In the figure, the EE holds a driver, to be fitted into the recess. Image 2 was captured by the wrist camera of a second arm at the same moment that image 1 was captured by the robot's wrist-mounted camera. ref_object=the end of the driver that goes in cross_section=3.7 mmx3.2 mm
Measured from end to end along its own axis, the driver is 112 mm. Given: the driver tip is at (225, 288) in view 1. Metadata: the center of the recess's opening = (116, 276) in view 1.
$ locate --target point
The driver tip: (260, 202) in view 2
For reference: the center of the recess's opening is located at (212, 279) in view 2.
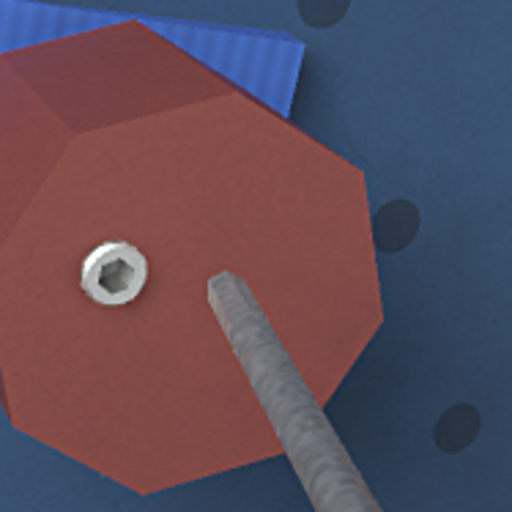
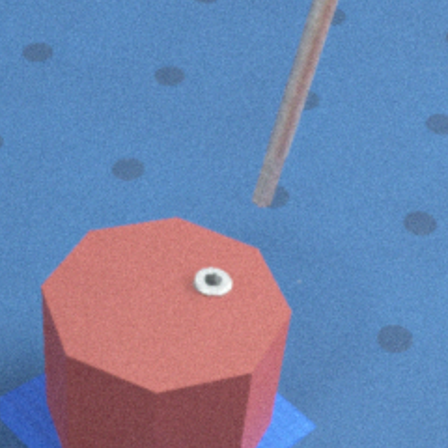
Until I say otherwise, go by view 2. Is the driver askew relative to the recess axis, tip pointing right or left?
Left
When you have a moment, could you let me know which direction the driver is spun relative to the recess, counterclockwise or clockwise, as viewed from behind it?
Counterclockwise
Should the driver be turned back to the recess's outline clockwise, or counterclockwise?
clockwise
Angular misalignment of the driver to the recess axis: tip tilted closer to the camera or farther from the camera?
Closer
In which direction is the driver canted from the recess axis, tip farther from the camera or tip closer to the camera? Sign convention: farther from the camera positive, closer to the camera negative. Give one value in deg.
-7.6
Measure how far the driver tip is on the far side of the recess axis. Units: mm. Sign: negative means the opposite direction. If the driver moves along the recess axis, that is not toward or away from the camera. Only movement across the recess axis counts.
-6
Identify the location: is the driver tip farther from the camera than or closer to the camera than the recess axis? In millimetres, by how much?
Closer, 6 mm
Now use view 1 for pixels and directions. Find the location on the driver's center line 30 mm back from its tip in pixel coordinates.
(306, 435)
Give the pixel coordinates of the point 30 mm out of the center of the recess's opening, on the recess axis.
(222, 408)
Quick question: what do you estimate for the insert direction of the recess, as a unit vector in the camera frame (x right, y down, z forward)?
[-0.19, -0.23, 0.95]
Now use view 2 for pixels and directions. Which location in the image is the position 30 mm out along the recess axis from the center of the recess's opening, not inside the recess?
(226, 152)
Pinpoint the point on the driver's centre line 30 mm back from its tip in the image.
(311, 42)
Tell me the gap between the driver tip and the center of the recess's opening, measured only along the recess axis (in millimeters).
25 mm
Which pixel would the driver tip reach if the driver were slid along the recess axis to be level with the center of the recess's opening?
(246, 307)
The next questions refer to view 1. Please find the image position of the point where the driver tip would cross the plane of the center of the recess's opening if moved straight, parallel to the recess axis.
(134, 193)
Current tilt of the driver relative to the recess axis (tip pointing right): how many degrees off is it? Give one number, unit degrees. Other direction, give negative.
+10.9
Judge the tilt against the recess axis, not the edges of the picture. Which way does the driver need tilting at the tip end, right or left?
Left
